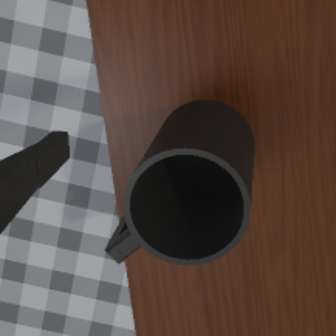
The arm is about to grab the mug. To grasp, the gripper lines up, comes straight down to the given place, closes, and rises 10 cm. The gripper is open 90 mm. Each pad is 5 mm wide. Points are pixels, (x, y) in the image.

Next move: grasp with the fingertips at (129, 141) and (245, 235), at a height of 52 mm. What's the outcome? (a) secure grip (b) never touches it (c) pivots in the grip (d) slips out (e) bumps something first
a
